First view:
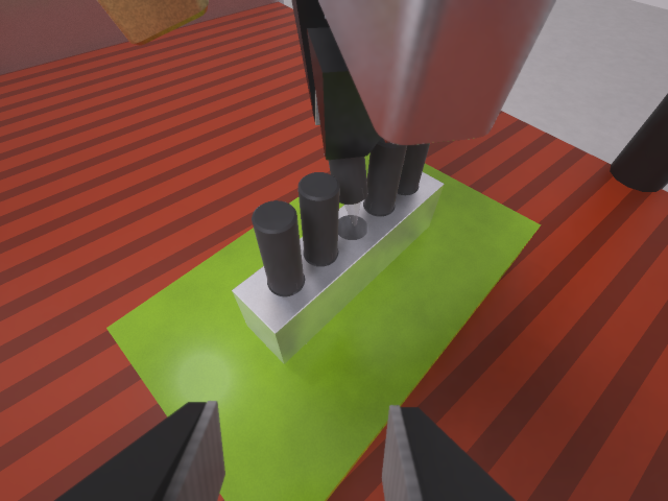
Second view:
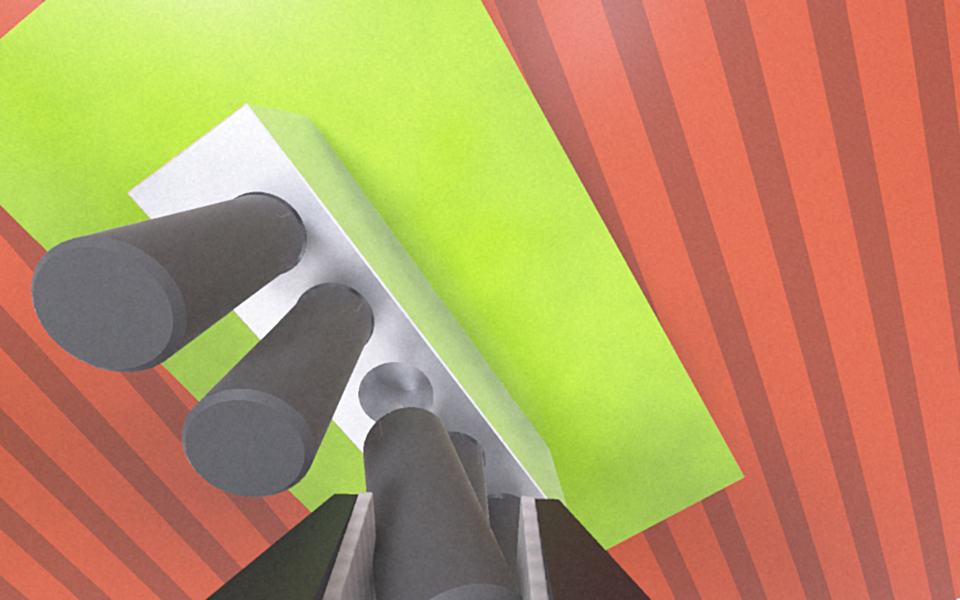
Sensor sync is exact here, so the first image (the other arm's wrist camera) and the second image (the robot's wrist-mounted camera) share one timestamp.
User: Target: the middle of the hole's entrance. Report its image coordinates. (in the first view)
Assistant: (351, 227)
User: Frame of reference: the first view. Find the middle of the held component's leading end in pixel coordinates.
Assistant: (355, 224)
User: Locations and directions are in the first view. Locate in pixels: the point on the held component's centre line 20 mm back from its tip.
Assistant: (350, 192)
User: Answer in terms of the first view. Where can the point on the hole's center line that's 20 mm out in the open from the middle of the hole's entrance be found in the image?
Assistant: (353, 200)
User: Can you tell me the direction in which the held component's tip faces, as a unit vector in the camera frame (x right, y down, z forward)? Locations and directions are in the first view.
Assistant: [0.15, 0.75, 0.64]
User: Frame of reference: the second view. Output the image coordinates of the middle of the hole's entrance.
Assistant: (396, 395)
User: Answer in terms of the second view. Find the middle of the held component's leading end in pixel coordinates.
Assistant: (395, 405)
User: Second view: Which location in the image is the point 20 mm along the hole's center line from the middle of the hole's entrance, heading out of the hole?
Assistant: (383, 448)
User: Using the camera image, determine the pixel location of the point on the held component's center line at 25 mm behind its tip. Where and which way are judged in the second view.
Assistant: (411, 464)
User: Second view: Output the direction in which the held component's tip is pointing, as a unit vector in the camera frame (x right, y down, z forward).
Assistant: [-0.30, -0.20, 0.93]
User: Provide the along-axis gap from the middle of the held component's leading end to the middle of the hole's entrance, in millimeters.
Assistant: 2
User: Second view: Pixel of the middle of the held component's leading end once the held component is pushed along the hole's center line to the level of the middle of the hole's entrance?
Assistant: (396, 402)
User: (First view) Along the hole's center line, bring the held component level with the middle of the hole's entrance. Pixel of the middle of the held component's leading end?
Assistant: (354, 226)
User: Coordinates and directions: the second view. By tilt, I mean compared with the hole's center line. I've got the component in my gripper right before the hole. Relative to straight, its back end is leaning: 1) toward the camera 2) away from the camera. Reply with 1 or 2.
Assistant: 1
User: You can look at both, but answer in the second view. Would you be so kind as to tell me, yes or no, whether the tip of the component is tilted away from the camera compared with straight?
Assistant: Yes
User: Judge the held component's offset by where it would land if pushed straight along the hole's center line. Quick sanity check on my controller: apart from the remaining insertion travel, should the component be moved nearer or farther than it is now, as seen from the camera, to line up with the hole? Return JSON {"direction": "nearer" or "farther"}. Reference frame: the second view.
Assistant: {"direction": "nearer"}
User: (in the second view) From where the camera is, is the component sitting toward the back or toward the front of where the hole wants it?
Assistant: back
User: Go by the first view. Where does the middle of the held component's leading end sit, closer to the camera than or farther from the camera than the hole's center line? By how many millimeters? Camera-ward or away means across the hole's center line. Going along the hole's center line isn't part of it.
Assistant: 1 mm farther
